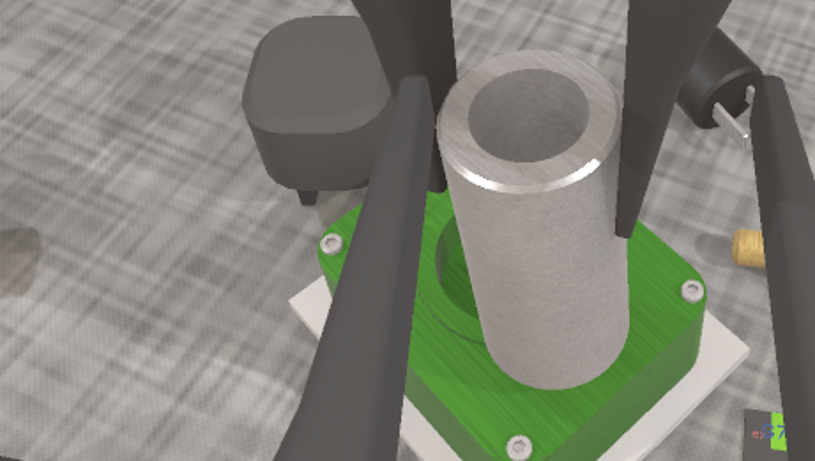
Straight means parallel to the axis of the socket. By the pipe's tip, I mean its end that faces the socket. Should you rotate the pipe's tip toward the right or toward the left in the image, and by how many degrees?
Toward the left, 2°
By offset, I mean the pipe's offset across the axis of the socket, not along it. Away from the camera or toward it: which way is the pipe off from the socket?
toward
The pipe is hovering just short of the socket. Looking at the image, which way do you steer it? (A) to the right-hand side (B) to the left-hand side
B
